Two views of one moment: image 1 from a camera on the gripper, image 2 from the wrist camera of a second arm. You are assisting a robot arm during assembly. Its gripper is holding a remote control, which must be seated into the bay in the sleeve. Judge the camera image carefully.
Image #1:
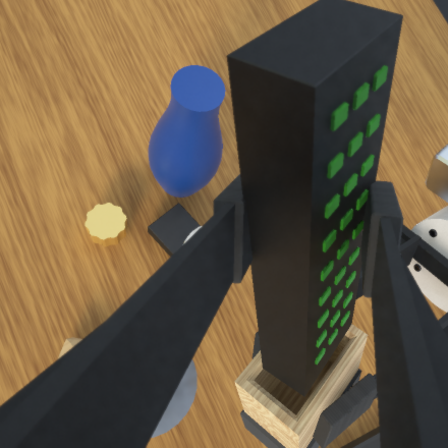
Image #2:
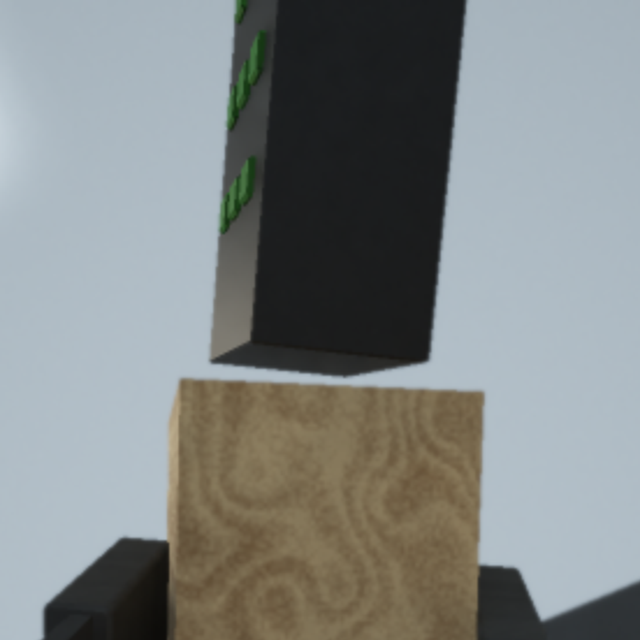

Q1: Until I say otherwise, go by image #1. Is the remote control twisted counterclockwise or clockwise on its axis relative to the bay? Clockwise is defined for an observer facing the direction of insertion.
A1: counterclockwise

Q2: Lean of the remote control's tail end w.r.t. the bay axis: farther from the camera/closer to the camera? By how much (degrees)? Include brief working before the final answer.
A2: Tip at (308, 345)
50 mm back along its center line: (312, 266)
If it were straight, that would be at (311, 280)
The difference has a component of 14.1 px farther from the camera
At about 2.95 px/mm, that's 14.1 / 2.95 = 4.8 mm
Its tail end leans asin(4.8 / 50) = 6° that way, so its tip points closer to the camera
So: farther, 6 deg

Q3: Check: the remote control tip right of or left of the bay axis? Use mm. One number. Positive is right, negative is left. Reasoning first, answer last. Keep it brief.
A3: Tip at (308, 345), bay at (303, 357)
Gap along the axis ≈ 4.8 mm
Pushed straight in, it lands at (308, 350)
Its miss has a component of 4.9 px right
Scale that way ≈ 2.6 px/mm
Offset = 4.9 / 2.6 = 1.9 mm
So: 1.9

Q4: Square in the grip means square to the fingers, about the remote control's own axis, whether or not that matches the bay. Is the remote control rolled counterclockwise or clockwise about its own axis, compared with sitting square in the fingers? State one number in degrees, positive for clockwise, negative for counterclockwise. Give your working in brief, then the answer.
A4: Across its tip, its midline runs from (288, 333) to (329, 358)
Square in the fingers, that would run from (284, 342) to (333, 348)
So it's rolled about 26° clockwise
So: 26

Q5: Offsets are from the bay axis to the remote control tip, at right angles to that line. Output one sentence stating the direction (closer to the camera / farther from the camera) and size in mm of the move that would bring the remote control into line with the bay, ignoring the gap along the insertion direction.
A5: Move it 2.7 mm closer to the camera.

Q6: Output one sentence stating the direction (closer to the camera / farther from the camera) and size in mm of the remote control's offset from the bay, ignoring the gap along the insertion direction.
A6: The remote control is 2.7 mm farther from the camera.

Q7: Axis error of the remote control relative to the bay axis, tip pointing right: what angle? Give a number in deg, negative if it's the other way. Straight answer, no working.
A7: 0
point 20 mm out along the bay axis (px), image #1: (303, 336)
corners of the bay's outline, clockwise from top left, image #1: (309, 308), (350, 337), (296, 414), (253, 378)
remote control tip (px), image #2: (306, 363)
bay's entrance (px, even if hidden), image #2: (300, 408)
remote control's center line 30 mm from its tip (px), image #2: (330, 89)
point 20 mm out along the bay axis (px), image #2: (304, 236)
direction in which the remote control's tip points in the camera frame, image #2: [-0.09, 0.99, 0.13]
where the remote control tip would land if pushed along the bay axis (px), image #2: (305, 405)

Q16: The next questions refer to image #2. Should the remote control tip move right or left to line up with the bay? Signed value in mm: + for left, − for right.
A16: 0.5

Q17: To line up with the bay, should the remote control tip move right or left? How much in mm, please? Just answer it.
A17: left, 0.5 mm
